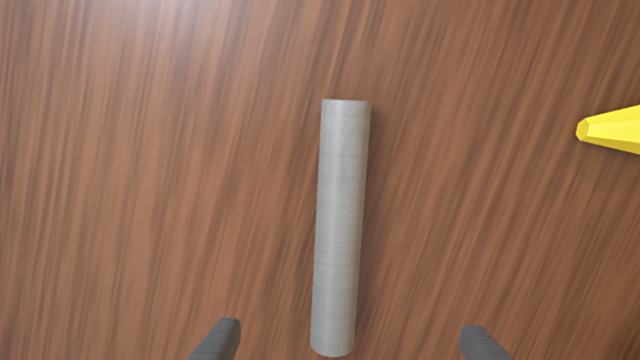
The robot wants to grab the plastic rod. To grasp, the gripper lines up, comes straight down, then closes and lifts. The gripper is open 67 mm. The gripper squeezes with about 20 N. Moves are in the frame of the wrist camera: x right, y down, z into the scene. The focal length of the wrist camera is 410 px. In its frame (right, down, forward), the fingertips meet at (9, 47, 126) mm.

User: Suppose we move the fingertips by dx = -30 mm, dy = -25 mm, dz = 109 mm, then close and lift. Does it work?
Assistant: No.

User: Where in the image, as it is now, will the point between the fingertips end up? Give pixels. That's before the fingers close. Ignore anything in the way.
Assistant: (282, 219)

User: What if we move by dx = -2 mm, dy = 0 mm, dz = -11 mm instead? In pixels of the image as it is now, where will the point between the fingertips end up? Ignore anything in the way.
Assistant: (346, 347)

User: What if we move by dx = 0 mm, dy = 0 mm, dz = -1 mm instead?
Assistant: (349, 334)

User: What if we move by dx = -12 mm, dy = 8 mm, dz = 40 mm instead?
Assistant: (313, 316)

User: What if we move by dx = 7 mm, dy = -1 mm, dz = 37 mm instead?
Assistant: (360, 295)

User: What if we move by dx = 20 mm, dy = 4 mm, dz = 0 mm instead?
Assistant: (413, 348)

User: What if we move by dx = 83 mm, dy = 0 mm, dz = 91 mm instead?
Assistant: (494, 268)
